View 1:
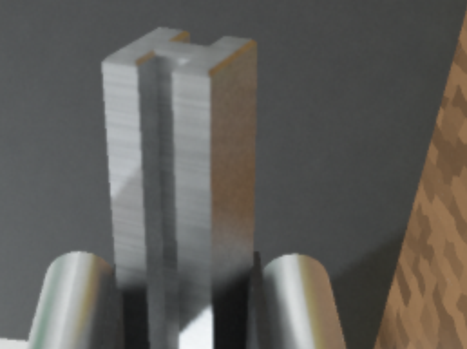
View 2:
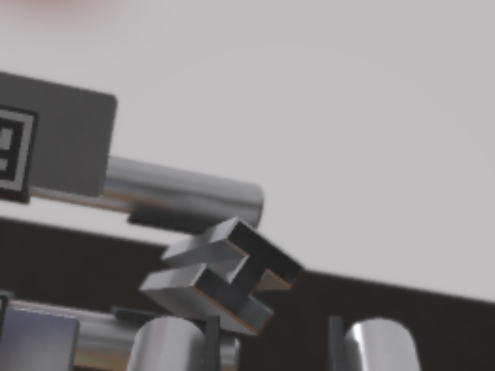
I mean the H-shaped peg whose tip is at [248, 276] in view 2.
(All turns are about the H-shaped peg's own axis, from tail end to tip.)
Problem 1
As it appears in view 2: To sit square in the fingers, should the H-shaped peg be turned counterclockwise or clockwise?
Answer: counterclockwise

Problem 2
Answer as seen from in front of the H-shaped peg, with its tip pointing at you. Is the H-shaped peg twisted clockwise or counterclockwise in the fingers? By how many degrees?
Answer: 25.9° clockwise
